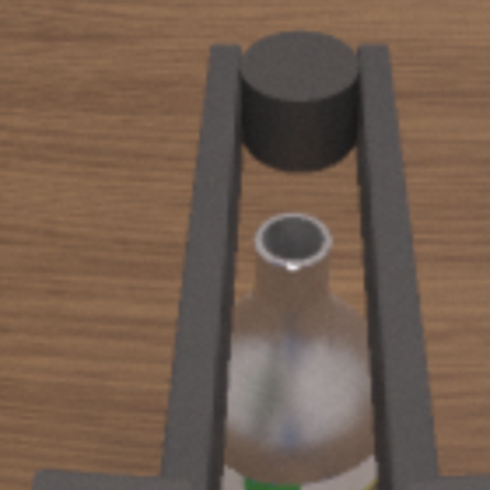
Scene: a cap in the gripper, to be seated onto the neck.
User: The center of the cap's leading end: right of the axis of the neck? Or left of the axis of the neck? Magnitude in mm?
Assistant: 1 mm right
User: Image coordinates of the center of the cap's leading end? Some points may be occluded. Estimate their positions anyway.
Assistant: [299, 136]
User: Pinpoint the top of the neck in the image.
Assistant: [293, 238]
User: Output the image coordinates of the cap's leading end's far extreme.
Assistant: [300, 101]
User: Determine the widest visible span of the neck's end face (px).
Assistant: 77
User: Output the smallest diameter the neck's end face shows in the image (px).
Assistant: 53
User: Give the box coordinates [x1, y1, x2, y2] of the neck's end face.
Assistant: [254, 212, 331, 266]
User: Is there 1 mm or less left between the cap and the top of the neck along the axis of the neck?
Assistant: no
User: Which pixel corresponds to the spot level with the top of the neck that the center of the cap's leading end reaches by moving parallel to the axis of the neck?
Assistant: [296, 236]
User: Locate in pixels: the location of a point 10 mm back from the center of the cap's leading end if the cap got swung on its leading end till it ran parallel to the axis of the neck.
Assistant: [300, 87]
